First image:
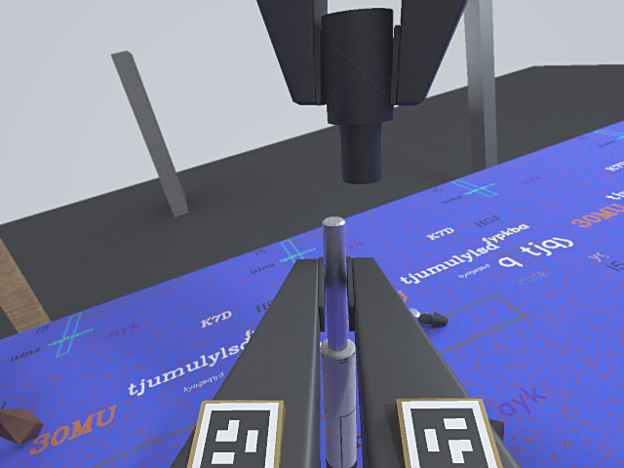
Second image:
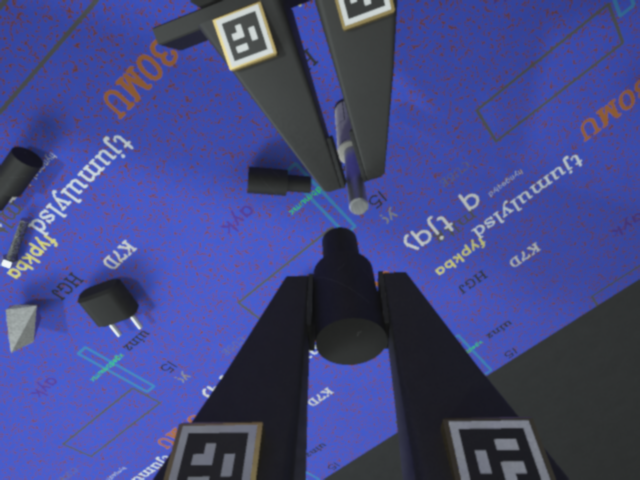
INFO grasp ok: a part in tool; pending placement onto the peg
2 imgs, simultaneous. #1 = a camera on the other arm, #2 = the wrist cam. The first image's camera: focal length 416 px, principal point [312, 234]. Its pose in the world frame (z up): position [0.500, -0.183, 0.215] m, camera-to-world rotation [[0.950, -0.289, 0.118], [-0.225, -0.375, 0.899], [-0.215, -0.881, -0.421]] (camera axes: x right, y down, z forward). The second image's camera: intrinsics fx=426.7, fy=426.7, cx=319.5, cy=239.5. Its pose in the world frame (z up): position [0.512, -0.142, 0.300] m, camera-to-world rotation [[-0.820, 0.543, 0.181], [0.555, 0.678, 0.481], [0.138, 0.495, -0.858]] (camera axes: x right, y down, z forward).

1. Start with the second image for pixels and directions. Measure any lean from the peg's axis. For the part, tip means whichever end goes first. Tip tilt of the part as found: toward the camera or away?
As found, the tip is tilted 2° toward the camera.
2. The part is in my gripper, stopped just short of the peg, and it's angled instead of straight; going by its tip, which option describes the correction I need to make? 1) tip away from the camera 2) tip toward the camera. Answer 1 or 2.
1
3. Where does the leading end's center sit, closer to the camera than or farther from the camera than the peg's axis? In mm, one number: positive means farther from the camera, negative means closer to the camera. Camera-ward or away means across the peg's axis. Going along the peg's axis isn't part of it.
6
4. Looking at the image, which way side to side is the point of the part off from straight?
Left
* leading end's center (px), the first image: [362, 179]
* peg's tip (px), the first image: [333, 220]
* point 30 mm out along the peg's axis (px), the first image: [330, 120]
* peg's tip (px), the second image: [358, 207]
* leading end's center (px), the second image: [339, 240]
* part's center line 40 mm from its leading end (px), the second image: [349, 327]
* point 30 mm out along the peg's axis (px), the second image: [365, 258]
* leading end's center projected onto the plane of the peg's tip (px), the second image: [338, 223]
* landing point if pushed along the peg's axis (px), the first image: [362, 214]
